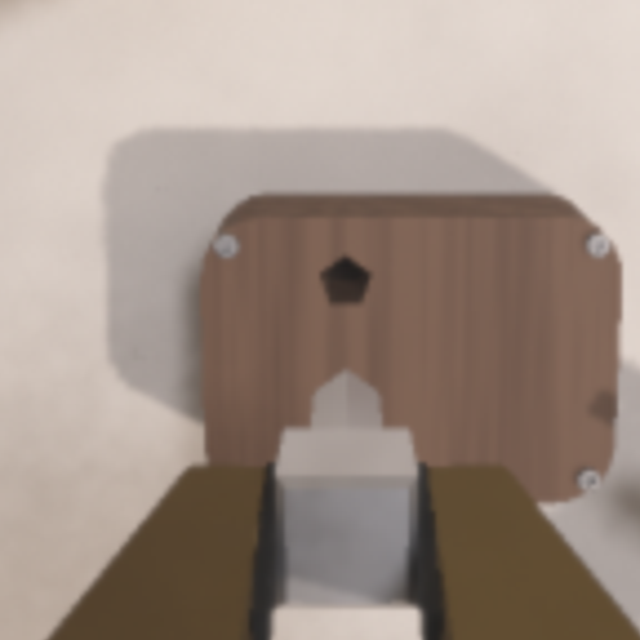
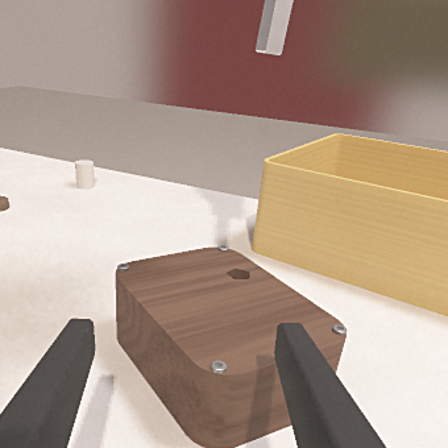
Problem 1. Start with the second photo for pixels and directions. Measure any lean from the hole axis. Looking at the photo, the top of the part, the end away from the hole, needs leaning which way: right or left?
left
